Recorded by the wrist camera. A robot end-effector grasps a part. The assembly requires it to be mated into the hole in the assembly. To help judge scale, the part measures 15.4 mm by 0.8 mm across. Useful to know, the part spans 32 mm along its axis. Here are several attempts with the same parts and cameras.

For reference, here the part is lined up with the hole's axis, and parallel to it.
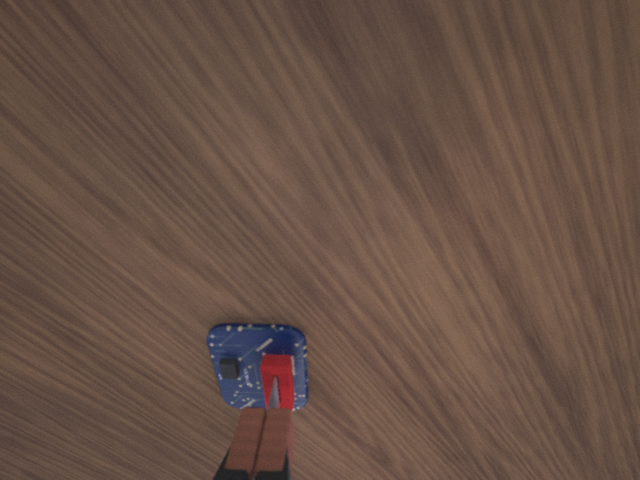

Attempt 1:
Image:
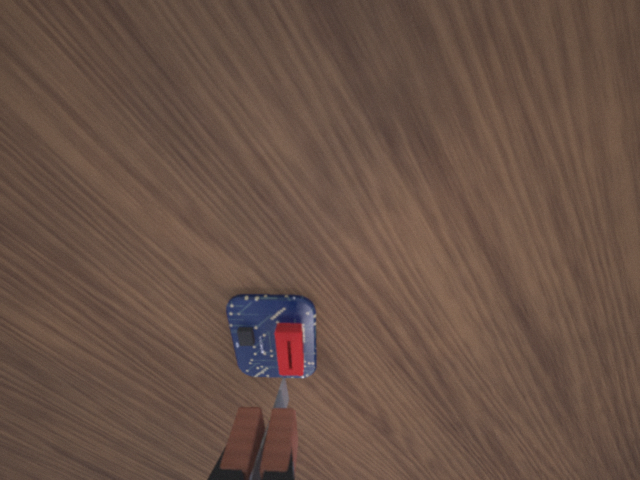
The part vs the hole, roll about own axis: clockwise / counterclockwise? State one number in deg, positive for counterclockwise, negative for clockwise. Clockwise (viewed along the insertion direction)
0.0
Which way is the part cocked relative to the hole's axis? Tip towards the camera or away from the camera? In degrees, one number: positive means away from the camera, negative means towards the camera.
-9.4
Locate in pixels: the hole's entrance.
(289, 355)
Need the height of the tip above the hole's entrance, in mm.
12.6

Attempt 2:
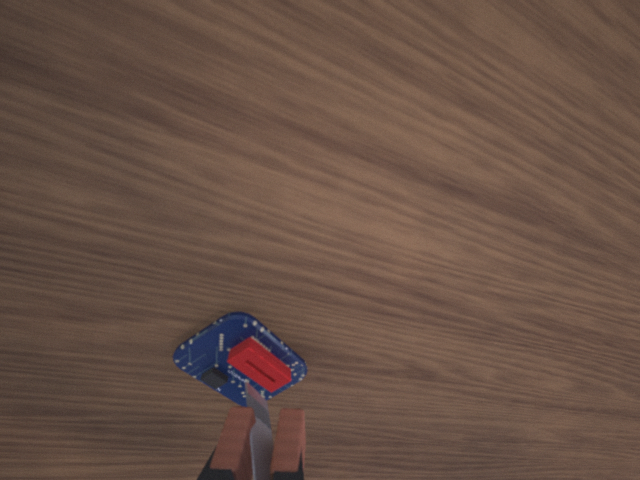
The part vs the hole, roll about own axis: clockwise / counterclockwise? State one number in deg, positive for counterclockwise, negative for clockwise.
-12.7
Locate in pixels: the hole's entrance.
(260, 372)
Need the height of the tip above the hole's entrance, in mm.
4.8

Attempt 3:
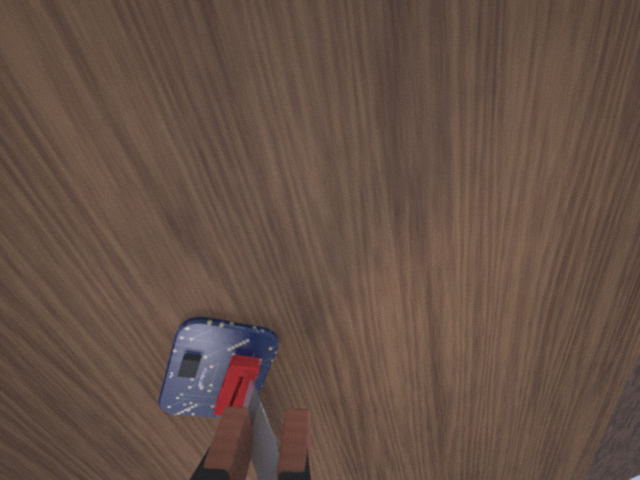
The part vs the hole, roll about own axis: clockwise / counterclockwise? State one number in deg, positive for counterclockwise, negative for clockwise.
0.7
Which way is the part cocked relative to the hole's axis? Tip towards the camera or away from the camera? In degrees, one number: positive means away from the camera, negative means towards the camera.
9.5
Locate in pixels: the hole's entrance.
(235, 393)
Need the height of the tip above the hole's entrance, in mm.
2.5

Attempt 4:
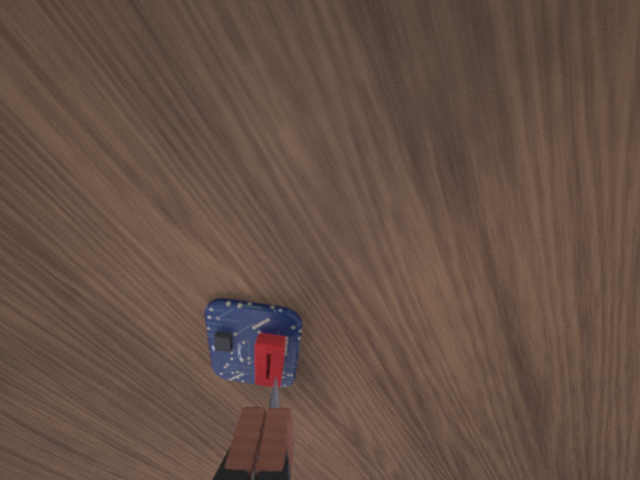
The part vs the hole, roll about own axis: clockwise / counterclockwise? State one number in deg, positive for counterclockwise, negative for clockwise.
7.7
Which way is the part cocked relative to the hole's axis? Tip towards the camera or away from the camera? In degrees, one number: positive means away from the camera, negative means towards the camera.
7.9
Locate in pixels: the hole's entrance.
(268, 367)
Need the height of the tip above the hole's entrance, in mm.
5.8

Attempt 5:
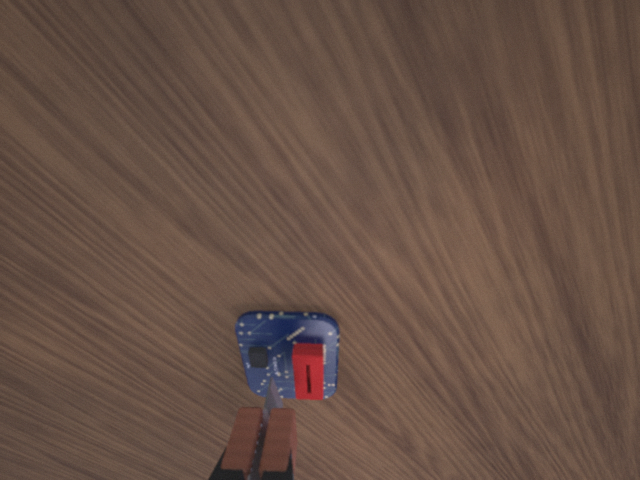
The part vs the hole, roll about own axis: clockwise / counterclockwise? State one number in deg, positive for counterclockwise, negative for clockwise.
9.8
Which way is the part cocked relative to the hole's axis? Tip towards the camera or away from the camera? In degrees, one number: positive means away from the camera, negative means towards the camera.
2.6
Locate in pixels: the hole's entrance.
(308, 379)
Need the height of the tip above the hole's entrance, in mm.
0.5
